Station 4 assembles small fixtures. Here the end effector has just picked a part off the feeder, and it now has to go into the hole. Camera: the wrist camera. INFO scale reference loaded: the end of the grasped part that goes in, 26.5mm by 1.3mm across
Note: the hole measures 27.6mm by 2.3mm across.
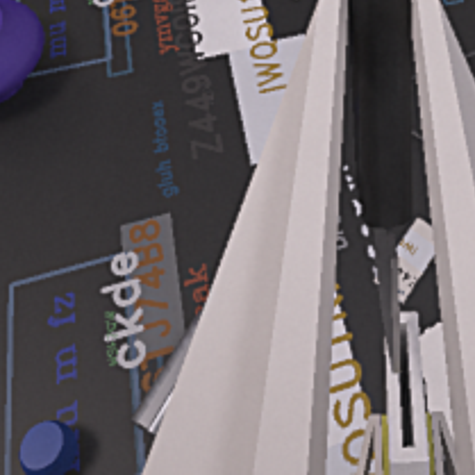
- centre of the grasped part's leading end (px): (387, 339)

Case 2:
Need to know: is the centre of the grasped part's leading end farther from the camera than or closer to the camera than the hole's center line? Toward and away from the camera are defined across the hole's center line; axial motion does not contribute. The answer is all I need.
farther

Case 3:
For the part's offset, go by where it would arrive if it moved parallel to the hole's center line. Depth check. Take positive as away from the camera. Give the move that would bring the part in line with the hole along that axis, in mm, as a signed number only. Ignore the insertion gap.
-3

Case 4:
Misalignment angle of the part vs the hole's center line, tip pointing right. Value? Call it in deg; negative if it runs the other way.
-1

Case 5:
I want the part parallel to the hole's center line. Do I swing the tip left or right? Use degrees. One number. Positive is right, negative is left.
1

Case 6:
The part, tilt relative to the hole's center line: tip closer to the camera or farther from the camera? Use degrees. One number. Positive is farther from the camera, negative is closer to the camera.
0

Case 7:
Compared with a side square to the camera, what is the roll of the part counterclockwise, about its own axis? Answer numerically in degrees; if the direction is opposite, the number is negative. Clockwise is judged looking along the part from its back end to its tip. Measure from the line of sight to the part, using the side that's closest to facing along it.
7
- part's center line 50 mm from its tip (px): (382, 153)

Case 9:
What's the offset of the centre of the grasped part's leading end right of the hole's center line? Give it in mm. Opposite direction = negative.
-3

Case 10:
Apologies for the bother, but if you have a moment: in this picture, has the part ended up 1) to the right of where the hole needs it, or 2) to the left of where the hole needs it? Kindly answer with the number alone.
2
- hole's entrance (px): (404, 378)
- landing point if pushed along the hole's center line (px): (389, 367)
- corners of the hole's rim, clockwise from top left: (396, 321), (406, 321), (414, 445), (402, 446)

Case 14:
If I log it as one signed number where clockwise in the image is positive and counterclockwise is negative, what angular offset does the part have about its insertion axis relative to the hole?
-7°

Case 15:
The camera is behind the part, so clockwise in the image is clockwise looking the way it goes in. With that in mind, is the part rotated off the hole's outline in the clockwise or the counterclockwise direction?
It's rotated off in the counterclockwise direction.
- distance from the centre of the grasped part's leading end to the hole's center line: 4 mm
